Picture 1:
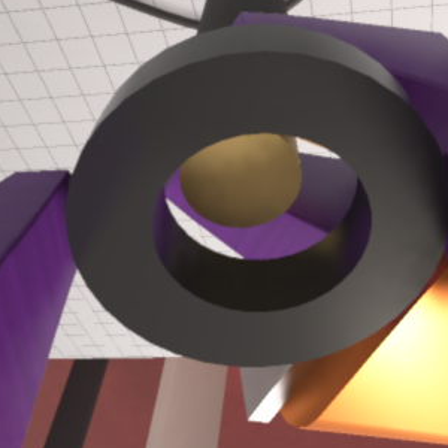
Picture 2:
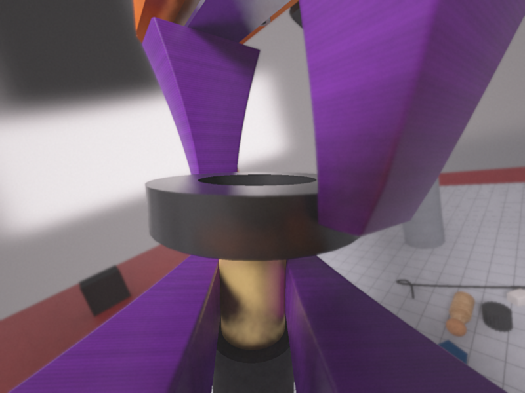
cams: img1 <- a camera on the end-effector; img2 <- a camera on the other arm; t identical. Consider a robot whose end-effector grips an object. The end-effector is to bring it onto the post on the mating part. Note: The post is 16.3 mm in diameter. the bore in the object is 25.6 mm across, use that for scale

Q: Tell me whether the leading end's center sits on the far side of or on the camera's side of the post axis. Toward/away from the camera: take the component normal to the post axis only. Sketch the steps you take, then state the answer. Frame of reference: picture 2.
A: Picture 2: leading end at (257, 218), post at (252, 219)
Picture 1: leading end at (261, 183), post at (241, 178)
Let g be the gap along the axis, d the offset away from picture 2's camera, and s the offset to the right in picture 2
s ≈ 1.2 mm
In picture 2 it looks 0.2 mm out along the axis: 0.97 g + 0.26 d = 0.2
In picture 1 it looks 2.7 mm across the axis (right is positive): -0.88 d + 0.48 s = 2.7
Solving: g = 0.9 mm, d = -2.4 mm
So: Camera's side

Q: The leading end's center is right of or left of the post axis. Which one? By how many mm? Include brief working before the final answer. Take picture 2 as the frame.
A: Leading end at (257, 218), post at (252, 219)
Gap along the axis ≈ 0.9 mm
Pushed straight on, it lands at (257, 221)
Its miss has a component of 5.3 px right
Scale that way ≈ 4.28 px/mm
Offset = 5.3 / 4.28 = 1.2 mm
So: Right, 1.2 mm
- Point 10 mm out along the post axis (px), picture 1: (239, 229)
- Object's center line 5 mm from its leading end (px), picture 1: (262, 207)
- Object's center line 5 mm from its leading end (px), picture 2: (257, 196)
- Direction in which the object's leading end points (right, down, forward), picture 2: [0.00, 0.99, 0.17]
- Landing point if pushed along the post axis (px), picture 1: (261, 179)
